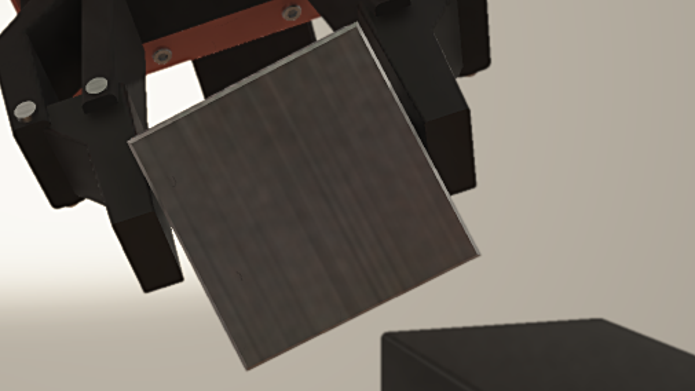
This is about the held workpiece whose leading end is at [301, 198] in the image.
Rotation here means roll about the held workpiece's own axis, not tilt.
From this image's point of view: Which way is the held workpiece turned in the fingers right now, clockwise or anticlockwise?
anticlockwise
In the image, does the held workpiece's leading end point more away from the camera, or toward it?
toward
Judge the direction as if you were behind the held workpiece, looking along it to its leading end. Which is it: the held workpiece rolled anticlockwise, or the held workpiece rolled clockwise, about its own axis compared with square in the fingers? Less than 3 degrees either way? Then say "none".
clockwise
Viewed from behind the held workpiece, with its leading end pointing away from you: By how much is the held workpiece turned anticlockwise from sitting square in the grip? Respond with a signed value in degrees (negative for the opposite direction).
-9.1
